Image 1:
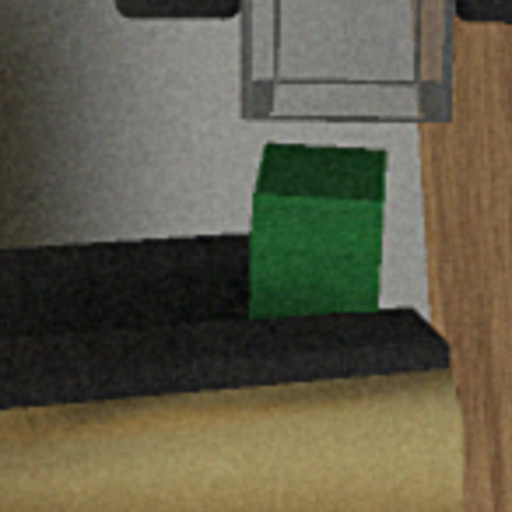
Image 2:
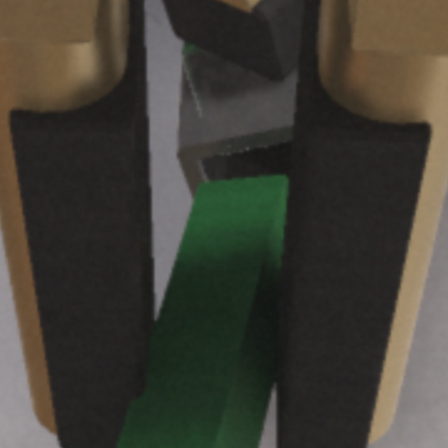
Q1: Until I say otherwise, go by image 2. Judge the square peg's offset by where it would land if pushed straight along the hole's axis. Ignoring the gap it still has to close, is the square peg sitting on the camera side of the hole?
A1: Yes
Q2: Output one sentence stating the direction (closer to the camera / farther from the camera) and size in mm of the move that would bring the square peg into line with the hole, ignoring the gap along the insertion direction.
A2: Move it 2 mm farther from the camera.
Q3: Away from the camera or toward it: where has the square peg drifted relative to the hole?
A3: Toward it
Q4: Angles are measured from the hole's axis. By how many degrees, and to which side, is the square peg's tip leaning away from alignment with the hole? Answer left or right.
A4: 11.1 degrees, right
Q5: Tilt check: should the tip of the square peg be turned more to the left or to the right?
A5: left
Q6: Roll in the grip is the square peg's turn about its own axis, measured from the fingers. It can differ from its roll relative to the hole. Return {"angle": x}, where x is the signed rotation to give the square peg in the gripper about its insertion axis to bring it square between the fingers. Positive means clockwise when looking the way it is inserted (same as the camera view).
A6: {"angle": 18.5}
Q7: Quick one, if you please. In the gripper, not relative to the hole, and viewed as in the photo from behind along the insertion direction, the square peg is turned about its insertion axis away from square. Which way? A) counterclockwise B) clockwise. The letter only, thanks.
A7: A
